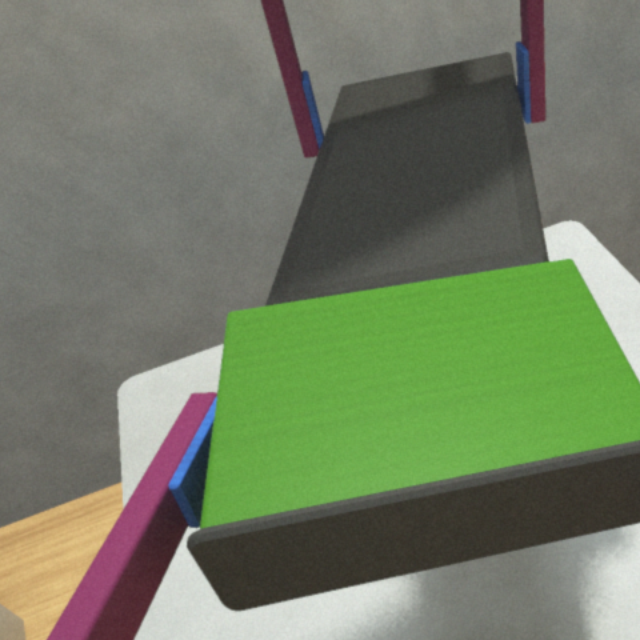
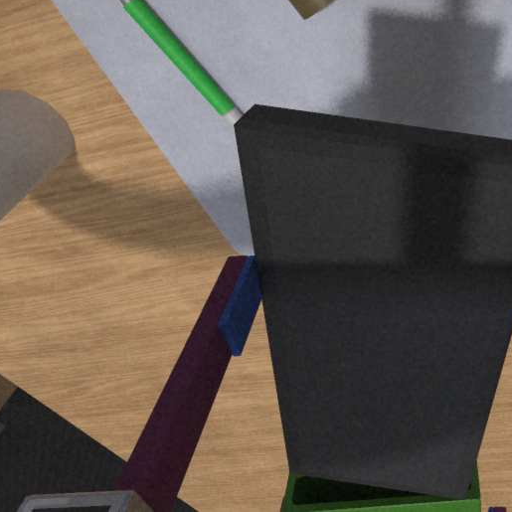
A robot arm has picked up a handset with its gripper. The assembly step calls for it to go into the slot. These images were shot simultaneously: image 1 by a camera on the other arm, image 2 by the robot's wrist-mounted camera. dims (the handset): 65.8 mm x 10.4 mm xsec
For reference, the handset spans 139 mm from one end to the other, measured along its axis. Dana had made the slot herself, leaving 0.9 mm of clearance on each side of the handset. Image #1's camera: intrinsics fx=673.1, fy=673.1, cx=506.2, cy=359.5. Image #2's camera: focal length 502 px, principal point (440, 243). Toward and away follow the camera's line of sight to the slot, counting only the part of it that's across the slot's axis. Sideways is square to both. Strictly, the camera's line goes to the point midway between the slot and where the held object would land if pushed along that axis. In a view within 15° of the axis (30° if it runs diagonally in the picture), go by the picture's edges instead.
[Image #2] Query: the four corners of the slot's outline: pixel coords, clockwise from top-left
(296, 473), (468, 459), (471, 491), (290, 505)
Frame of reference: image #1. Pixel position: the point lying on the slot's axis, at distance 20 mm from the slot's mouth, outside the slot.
(401, 267)
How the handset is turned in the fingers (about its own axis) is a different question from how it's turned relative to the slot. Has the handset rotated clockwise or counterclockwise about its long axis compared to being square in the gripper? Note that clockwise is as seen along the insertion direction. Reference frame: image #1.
Clockwise
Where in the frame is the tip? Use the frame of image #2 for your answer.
(379, 474)
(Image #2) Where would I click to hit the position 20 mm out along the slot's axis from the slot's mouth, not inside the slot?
(373, 455)
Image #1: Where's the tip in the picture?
(408, 301)
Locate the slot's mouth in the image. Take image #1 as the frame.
(411, 317)
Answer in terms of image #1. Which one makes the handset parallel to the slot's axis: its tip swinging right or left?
Right
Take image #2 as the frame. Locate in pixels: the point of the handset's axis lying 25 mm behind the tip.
(381, 438)
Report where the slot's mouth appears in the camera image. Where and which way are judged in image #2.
(381, 482)
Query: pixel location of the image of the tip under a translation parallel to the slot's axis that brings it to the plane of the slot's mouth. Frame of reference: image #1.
(411, 317)
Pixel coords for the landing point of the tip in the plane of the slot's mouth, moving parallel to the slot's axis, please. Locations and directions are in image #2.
(381, 482)
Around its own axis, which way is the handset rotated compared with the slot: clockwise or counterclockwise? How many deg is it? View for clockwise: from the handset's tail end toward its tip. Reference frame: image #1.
8° clockwise
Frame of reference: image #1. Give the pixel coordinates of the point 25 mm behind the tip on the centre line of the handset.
(413, 242)
